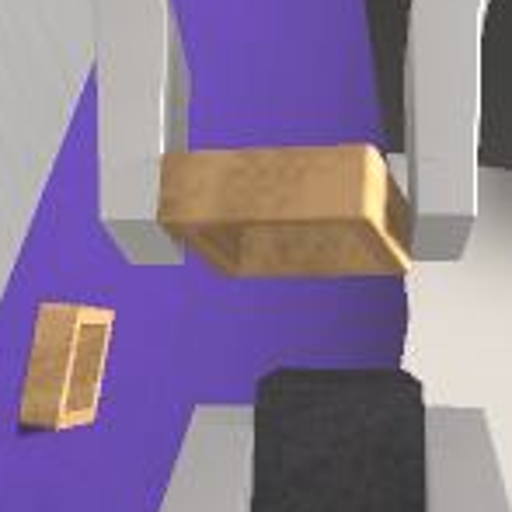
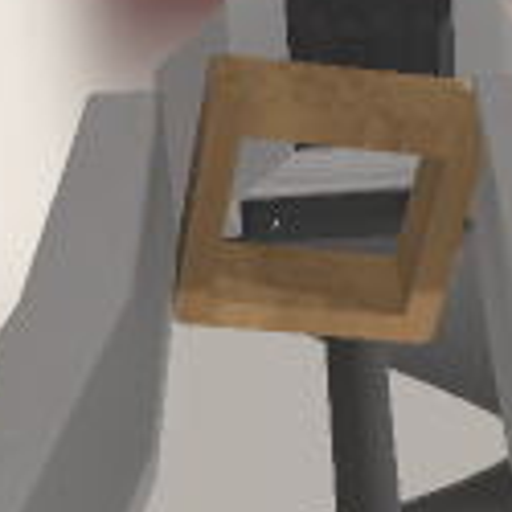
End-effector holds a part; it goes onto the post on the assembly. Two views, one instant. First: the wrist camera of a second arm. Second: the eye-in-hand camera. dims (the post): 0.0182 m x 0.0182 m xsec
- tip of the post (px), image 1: (341, 379)
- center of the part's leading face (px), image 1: (290, 250)
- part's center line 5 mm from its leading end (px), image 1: (292, 211)
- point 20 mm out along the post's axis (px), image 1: (343, 214)
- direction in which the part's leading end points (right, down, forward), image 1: [-0.04, 0.94, -0.33]
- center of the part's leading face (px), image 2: (319, 172)
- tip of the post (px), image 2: (373, 90)
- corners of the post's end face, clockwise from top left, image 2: (305, 39), (437, 31), (438, 138), (311, 146)
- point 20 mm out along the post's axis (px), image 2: (388, 212)
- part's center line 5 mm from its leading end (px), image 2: (323, 206)
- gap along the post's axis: 16.0 mm
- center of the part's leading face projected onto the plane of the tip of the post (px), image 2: (313, 78)
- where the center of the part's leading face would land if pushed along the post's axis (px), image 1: (286, 381)
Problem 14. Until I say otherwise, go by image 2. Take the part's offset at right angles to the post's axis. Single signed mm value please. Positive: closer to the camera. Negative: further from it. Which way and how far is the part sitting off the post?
2.3
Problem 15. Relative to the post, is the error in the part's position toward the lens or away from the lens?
Toward the lens
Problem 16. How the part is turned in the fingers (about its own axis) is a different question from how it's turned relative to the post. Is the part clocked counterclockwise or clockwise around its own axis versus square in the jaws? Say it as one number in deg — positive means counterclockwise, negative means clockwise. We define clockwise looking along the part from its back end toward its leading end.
-13
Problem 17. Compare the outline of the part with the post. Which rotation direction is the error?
Clockwise
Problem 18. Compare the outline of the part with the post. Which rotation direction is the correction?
Counterclockwise
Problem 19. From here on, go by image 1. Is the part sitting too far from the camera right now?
Yes
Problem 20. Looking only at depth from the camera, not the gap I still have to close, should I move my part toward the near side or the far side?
Toward the near side.
